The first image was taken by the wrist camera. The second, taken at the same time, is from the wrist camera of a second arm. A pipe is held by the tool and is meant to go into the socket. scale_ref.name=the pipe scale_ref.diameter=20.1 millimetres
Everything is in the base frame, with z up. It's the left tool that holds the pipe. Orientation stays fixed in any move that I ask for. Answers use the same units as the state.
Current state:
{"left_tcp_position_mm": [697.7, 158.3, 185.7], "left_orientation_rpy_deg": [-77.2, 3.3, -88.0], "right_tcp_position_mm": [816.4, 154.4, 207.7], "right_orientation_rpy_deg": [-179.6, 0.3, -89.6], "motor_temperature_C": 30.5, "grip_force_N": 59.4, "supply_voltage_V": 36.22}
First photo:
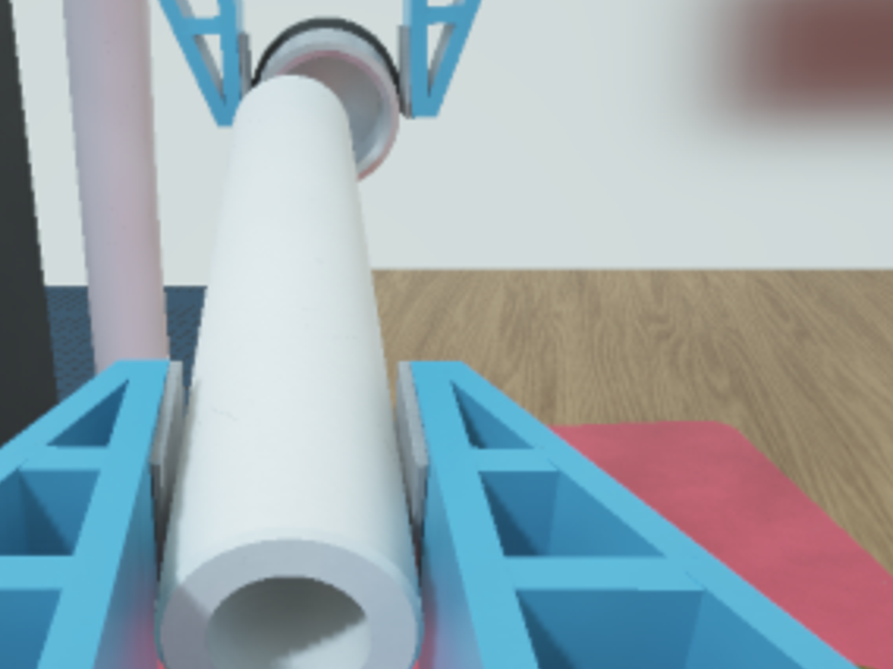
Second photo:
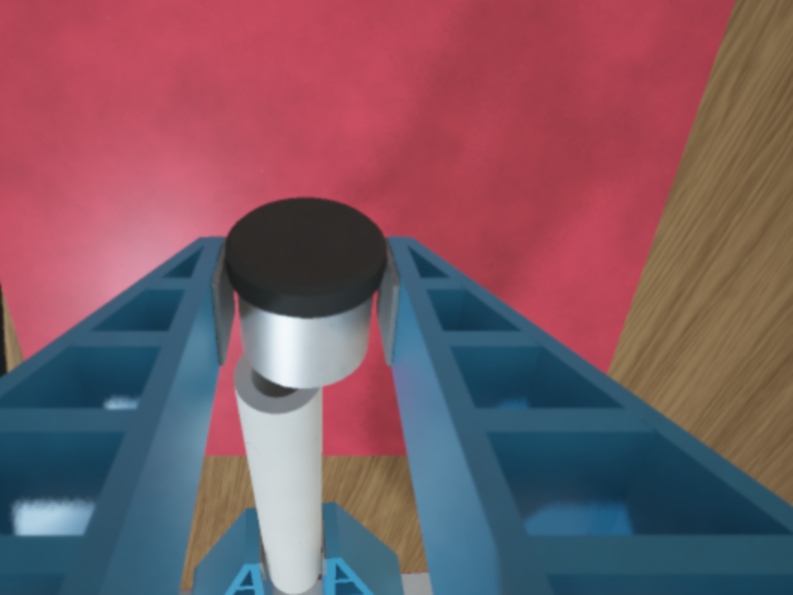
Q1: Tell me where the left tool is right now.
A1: [697.7, 158.3, 185.7]
